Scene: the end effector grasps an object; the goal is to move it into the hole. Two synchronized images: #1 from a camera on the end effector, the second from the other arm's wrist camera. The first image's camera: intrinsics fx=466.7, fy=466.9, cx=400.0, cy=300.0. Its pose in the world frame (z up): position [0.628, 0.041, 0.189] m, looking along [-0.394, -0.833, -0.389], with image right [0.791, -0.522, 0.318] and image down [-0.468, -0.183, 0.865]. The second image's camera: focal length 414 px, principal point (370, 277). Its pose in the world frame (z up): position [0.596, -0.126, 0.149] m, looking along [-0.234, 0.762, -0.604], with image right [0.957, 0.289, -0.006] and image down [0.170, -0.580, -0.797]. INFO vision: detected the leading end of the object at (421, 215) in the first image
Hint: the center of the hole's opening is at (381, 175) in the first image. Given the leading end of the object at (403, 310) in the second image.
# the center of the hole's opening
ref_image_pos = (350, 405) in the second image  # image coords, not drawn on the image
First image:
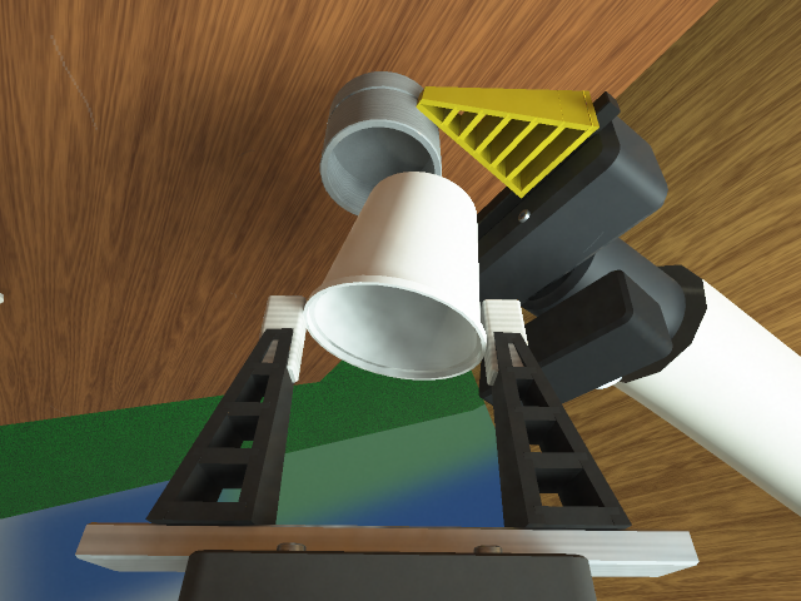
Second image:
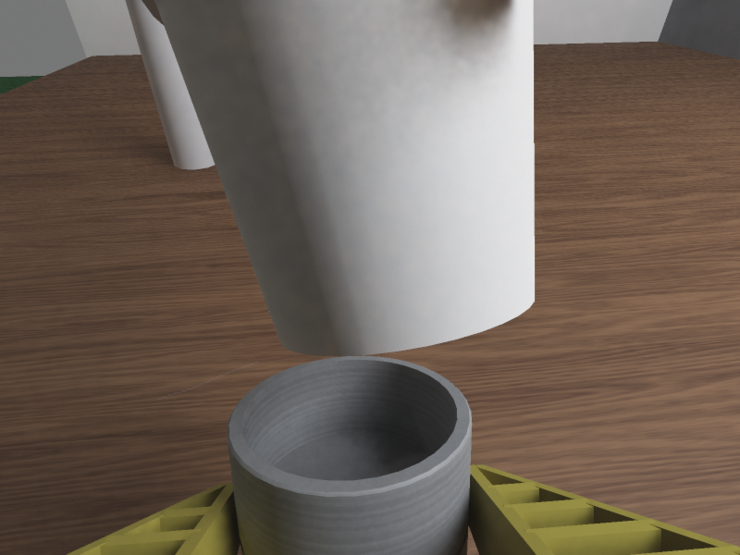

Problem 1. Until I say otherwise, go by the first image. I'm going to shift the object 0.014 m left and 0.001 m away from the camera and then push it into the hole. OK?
Not yet. Tilt the object's back end 10.6 deg right and 3.7 deg toward the camera, pivoting on its leading end. Then make that move, and guide it straight in.
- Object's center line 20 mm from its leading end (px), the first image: (410, 263)
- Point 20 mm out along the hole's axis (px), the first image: (379, 214)
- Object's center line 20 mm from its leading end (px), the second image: (377, 170)
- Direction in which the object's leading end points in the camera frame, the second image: [0.19, 0.97, 0.13]
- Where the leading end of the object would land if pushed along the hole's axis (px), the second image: (404, 440)
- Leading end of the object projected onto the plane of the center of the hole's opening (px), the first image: (420, 174)

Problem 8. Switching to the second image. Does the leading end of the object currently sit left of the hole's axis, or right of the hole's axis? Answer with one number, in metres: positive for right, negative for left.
0.009
